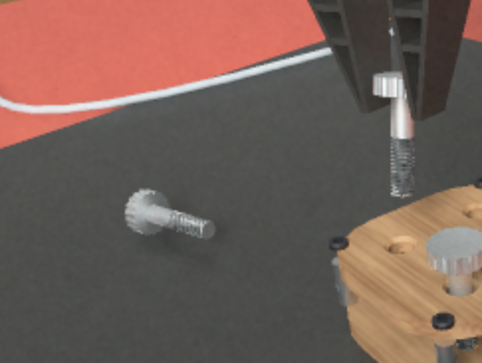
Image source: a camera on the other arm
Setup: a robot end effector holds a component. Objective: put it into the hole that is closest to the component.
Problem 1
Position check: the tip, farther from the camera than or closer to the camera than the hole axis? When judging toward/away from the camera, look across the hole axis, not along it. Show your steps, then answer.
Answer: Tip at (402, 194), hole at (401, 244)
Gap along the axis ≈ 11.8 mm
Pushed straight in, it lands at (407, 233)
Its miss has a component of 10.2 px farther from the camera
Scale that way ≈ 1.96 px/mm
Offset = 10.2 / 1.96 = 5.2 mm
Final answer: farther
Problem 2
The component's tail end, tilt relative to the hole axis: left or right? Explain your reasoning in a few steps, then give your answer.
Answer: Tip at (402, 194)
20 mm back along its center line: (402, 115)
If it were straight, that would be at (393, 121)
The difference has a component of 9.7 px right
At about 4.09 px/mm, that's 9.7 / 4.09 = 2.4 mm
Its tail end leans asin(2.4 / 20) = 7° that way, so its tip points left
Final answer: right
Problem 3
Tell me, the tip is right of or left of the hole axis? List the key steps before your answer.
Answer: Tip at (402, 194), hole at (401, 244)
Gap along the axis ≈ 11.8 mm
Pushed straight in, it lands at (407, 233)
Its miss has a component of 7.6 px right
Scale that way ≈ 3.85 px/mm
Offset = 7.6 / 3.85 = 2.0 mm
Final answer: right
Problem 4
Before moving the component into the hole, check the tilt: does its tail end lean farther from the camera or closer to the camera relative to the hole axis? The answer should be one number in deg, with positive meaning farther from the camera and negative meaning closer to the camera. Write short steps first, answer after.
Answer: If it were straight, the component would be seen about 62° from end-on
It's seen about 76° from end-on
Its tail end leans 76 - 62 = 14° farther from the camera, so its tip points closer to the camera
Final answer: +14
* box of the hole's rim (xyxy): [387, 238, 414, 251]
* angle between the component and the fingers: 10°
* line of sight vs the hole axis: 59°
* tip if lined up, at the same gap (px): (395, 204)
